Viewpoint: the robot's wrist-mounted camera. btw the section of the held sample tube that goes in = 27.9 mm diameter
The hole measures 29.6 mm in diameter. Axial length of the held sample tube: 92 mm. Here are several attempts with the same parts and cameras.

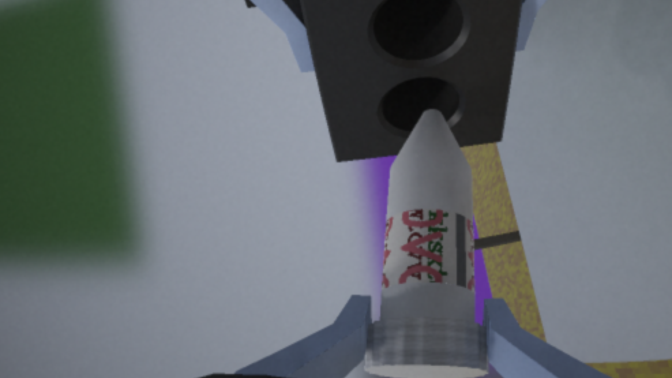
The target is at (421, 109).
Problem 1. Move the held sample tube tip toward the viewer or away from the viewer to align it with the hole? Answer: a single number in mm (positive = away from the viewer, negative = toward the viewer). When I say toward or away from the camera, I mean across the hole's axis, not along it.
-0.4

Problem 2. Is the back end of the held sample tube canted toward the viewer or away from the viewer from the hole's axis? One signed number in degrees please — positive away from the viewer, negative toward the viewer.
4

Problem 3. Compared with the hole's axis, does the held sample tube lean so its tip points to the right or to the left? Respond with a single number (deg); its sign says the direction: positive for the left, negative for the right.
-11

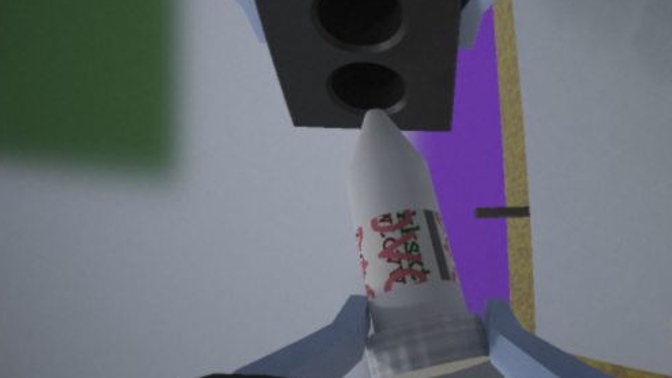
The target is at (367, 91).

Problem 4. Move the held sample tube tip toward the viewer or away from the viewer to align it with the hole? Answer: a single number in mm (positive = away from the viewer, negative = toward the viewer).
5.7

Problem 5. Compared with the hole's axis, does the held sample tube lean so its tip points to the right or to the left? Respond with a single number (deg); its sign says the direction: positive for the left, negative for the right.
15

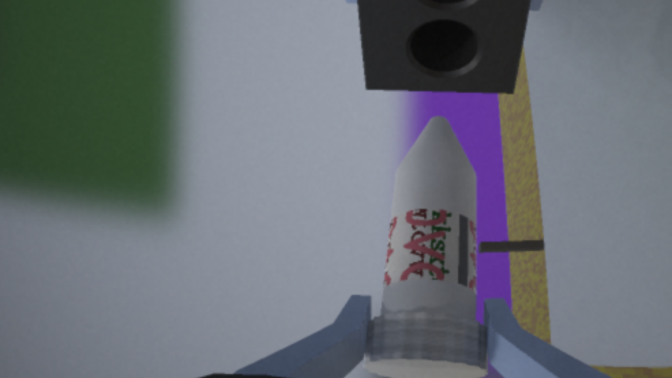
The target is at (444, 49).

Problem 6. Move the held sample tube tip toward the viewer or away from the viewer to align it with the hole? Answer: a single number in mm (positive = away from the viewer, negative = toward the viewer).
-1.9

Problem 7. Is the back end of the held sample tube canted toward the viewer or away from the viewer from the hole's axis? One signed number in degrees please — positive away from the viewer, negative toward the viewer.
1

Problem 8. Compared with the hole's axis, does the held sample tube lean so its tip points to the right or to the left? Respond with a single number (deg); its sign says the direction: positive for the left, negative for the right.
-2

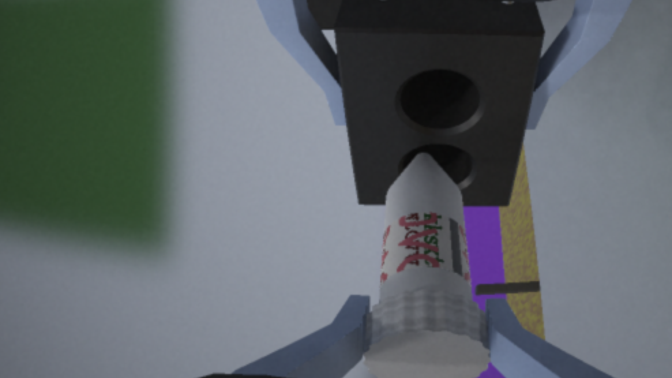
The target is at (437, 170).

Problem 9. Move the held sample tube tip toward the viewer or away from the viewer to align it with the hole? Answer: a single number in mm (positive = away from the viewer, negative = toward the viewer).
8.0

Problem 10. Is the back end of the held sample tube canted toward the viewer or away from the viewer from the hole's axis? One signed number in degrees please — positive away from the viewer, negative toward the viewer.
-11

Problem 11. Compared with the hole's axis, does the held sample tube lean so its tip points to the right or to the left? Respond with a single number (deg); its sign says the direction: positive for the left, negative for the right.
1

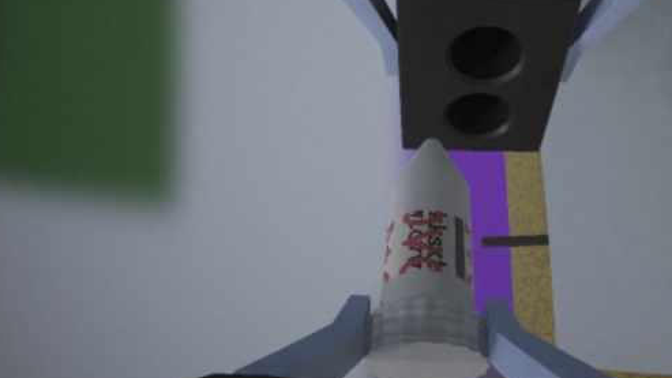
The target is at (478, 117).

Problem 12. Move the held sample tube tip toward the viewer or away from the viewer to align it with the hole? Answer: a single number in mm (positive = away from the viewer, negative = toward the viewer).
18.3

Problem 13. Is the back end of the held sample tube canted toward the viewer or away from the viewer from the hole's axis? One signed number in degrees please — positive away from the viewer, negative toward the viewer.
-10

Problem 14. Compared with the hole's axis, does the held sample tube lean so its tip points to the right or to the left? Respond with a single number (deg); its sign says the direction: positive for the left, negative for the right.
0

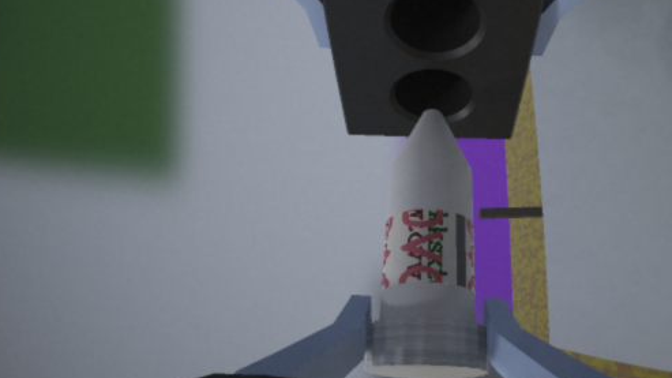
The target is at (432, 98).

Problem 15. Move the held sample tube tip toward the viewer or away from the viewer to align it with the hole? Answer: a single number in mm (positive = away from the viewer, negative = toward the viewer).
0.0

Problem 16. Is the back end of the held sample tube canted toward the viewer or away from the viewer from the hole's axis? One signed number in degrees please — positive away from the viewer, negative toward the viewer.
0

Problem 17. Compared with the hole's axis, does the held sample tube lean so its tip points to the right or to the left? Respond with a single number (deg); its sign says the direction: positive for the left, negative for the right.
0
